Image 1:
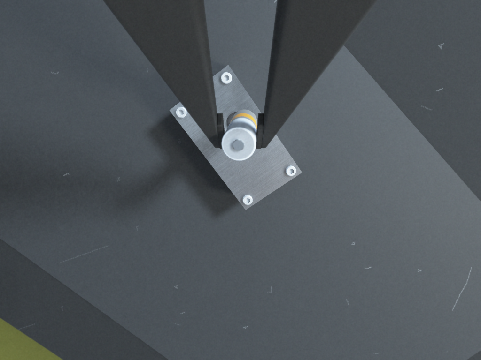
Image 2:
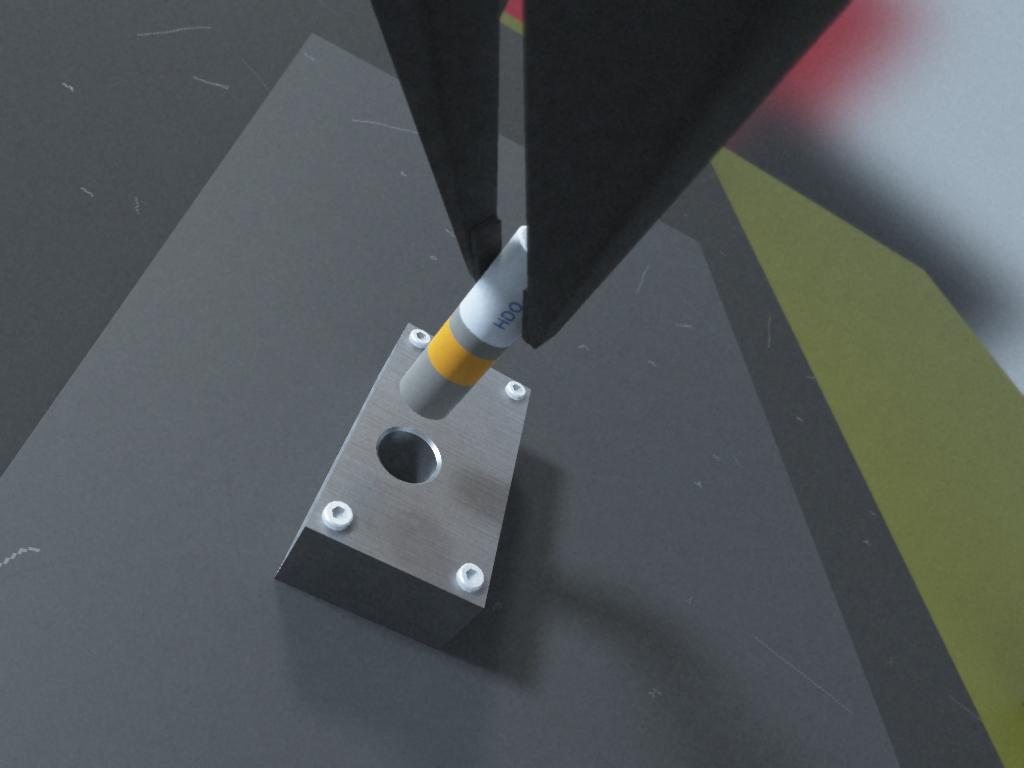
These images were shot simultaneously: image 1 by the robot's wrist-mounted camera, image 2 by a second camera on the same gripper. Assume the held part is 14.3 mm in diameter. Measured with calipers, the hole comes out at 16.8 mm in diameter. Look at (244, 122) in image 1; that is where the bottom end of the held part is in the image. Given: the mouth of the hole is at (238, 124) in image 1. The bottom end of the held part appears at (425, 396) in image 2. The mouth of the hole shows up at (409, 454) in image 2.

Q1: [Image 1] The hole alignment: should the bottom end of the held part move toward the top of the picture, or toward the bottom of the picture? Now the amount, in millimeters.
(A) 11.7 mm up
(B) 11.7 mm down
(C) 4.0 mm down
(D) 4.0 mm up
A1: C
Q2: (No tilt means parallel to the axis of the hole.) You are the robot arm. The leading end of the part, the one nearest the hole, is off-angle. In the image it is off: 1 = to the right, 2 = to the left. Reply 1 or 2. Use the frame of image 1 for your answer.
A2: 1
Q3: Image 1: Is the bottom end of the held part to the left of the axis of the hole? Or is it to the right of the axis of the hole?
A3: right
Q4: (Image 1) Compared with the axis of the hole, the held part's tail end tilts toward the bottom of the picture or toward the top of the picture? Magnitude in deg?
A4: down, 5°
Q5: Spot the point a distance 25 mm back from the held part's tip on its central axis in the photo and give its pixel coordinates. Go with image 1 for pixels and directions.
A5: (242, 131)
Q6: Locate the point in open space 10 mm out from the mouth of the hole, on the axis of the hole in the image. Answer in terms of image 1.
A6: (238, 126)
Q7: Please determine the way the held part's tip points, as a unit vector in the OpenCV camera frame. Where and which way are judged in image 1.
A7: [0.06, -0.36, 0.93]
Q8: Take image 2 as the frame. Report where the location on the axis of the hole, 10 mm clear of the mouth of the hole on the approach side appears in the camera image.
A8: (424, 432)
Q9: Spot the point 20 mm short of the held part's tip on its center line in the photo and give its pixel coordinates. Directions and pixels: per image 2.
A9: (468, 344)
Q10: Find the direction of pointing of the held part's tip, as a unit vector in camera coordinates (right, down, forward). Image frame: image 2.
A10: [-0.57, 0.60, 0.56]
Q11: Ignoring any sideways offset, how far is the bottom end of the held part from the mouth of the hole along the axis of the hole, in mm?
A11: 22.4 mm
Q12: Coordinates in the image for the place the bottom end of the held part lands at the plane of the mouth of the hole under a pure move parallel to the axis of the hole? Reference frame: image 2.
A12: (390, 448)
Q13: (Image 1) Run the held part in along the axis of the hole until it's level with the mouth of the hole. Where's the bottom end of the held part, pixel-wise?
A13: (244, 118)
